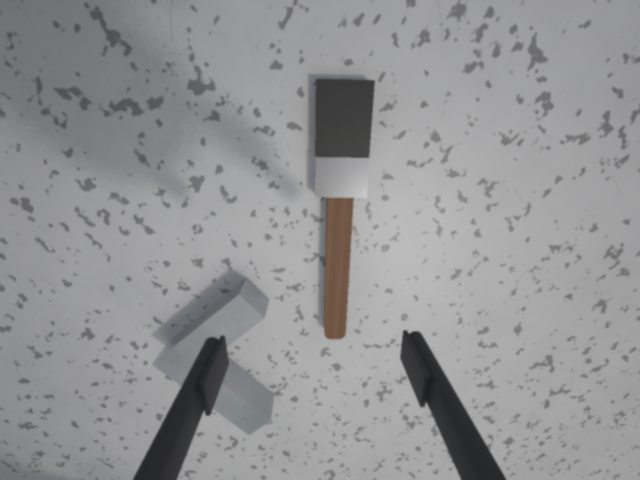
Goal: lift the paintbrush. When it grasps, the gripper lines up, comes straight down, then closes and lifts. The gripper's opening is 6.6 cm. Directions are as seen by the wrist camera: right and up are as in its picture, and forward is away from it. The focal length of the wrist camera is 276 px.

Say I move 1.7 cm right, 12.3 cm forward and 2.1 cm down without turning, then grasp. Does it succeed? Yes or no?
Yes
